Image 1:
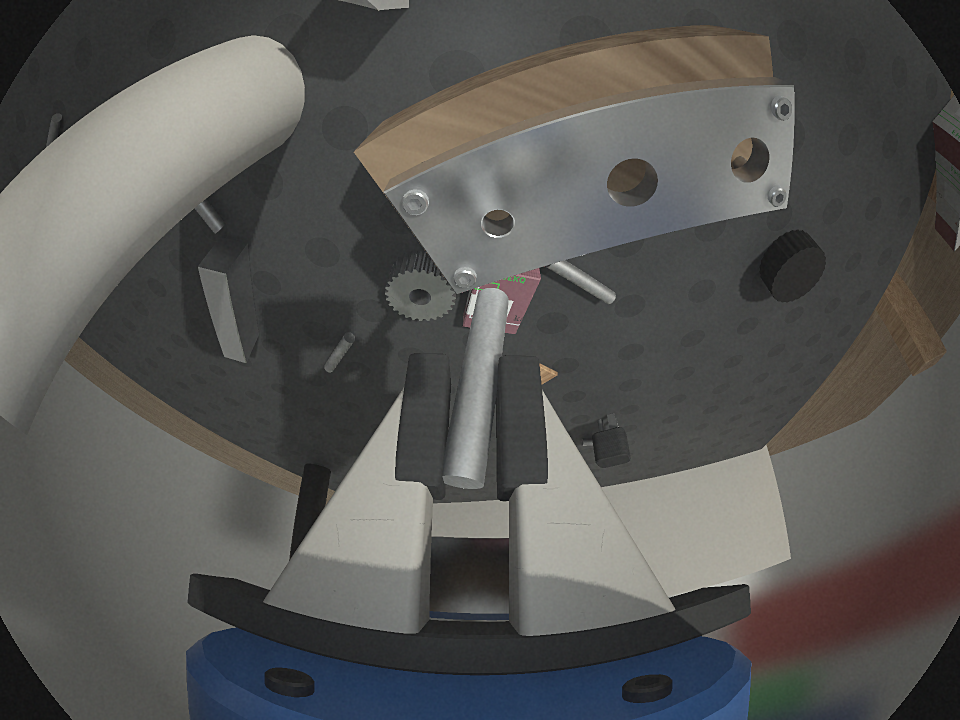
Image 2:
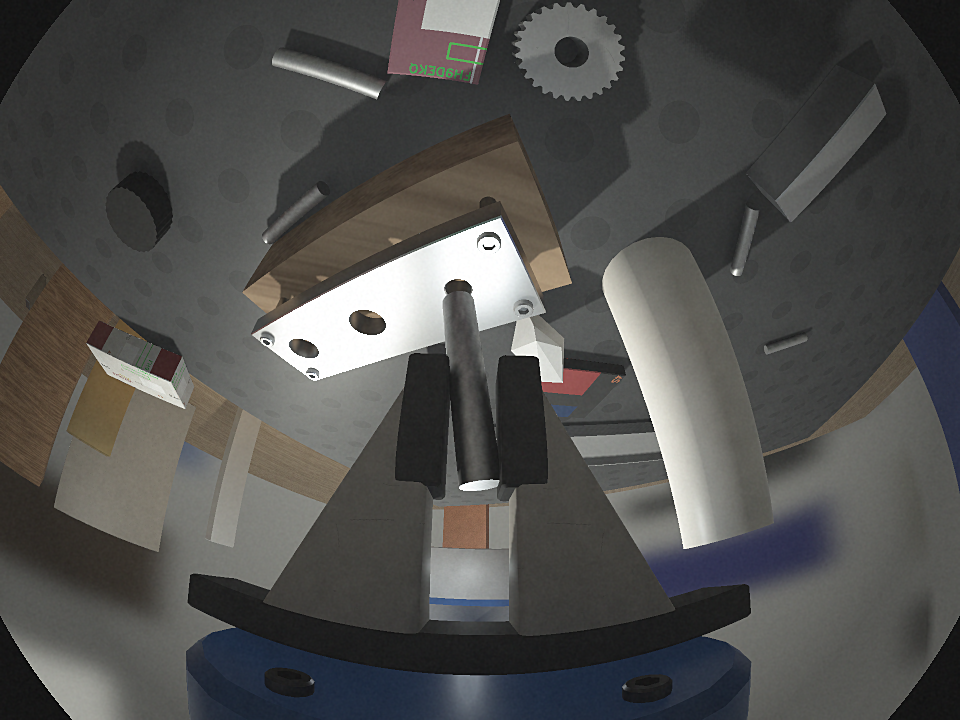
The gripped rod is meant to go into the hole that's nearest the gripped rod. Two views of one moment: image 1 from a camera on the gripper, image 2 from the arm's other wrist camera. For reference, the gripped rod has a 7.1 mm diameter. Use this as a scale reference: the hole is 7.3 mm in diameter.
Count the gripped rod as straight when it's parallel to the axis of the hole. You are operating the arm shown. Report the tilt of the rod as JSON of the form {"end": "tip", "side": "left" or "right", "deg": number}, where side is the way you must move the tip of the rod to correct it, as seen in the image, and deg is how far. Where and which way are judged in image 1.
{"end": "tip", "side": "left", "deg": 8}

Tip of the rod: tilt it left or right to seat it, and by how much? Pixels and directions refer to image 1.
Left by 8°

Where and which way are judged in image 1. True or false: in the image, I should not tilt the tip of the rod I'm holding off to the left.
False

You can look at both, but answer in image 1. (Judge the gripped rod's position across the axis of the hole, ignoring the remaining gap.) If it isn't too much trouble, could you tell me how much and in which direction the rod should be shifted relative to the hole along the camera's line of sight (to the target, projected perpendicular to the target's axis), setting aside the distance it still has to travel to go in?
10.2 mm toward the camera

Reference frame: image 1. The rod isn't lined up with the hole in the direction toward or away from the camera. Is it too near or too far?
Too far

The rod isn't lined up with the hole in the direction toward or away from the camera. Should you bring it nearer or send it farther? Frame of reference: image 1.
Nearer

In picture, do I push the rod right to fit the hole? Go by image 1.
Yes

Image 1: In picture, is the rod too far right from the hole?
No
